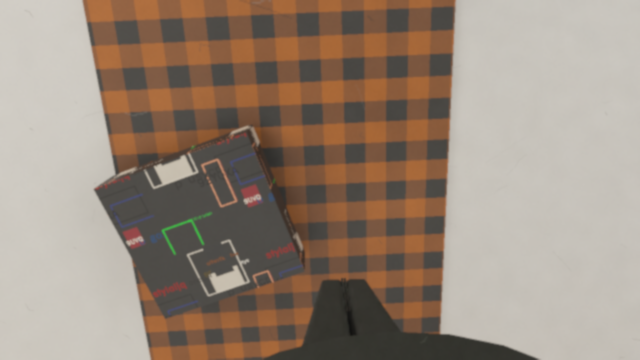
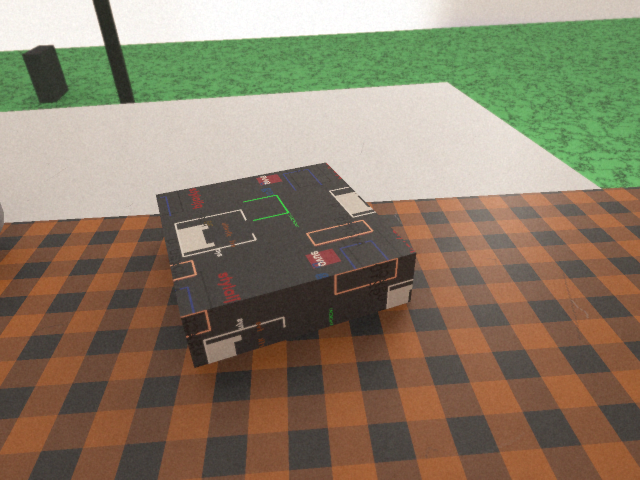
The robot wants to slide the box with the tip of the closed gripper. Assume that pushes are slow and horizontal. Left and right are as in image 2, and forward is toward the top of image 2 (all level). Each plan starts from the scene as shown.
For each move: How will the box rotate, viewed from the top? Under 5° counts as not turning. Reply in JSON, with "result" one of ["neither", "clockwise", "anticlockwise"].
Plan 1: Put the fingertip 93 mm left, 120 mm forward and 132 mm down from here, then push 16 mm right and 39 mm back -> {"result": "anticlockwise"}
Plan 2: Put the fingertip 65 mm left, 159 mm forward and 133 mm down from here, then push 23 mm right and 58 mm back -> {"result": "neither"}
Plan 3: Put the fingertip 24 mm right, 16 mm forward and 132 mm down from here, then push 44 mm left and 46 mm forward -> {"result": "neither"}
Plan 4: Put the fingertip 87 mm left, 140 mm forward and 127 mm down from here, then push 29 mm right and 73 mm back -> {"result": "anticlockwise"}
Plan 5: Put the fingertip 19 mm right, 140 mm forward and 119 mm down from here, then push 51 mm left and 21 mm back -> {"result": "anticlockwise"}
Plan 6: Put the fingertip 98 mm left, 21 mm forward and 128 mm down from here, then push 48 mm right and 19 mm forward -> {"result": "anticlockwise"}
